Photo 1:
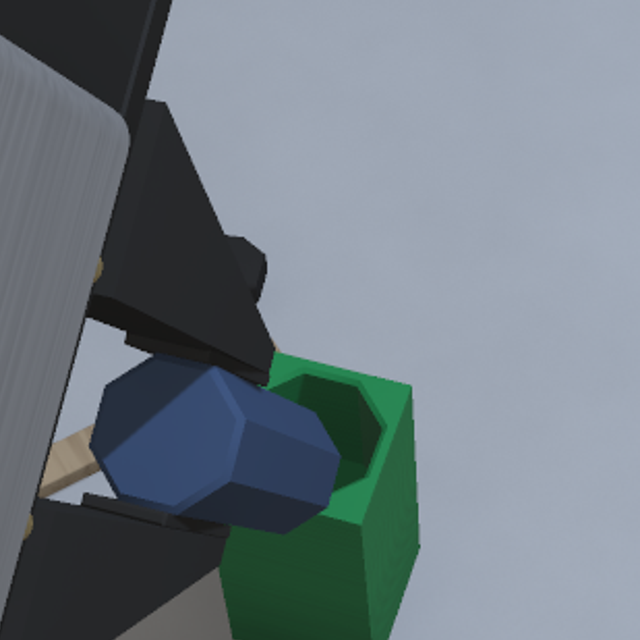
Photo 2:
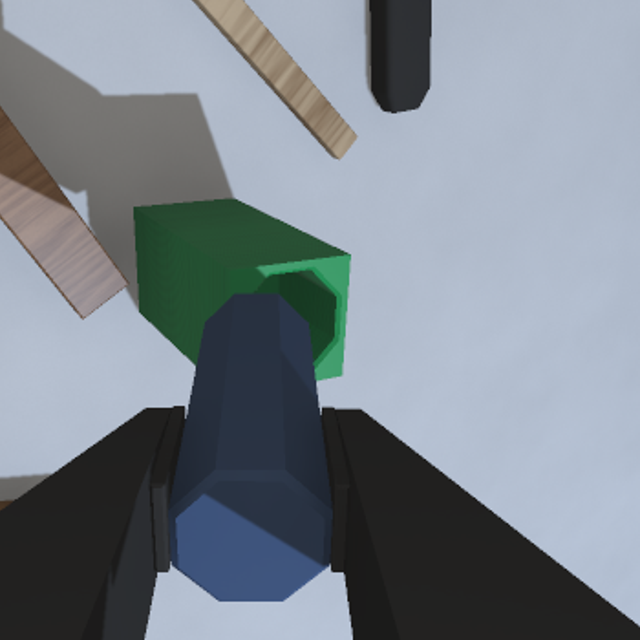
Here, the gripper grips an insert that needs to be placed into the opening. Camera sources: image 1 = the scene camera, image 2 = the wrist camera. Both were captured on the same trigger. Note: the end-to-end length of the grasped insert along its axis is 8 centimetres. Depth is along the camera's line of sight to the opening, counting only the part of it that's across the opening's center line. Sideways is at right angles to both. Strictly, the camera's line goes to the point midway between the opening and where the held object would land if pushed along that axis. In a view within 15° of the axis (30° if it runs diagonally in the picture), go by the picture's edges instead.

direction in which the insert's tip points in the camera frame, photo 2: [-0.01, -0.47, 0.88]
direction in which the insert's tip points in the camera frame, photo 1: [0.14, 0.21, 0.97]
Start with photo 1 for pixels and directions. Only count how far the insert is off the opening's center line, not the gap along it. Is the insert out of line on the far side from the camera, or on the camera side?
On the camera side, 11 mm.
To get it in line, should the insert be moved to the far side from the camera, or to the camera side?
To the far side from the camera, 11 mm.
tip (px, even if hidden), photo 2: (256, 341)
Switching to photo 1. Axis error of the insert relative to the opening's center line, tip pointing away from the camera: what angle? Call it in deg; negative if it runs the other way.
25
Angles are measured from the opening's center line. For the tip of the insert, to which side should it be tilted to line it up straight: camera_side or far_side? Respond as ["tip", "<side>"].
["tip", "camera_side"]
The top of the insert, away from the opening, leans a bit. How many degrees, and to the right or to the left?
12° to the left
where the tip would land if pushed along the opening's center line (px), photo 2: (242, 330)
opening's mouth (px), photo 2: (290, 327)
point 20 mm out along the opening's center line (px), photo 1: (301, 379)
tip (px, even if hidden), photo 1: (276, 467)
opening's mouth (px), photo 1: (308, 433)
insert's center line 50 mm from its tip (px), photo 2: (253, 445)
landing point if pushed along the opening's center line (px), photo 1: (279, 487)
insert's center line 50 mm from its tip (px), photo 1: (211, 447)
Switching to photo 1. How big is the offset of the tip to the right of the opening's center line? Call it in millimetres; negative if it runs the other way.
-7
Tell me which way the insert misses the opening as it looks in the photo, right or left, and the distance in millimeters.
Left, 7 millimeters
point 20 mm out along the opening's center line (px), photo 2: (332, 355)
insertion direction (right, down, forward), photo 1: [0.01, 0.62, 0.78]
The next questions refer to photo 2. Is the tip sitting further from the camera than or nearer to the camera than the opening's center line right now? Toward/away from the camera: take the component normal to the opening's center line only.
nearer
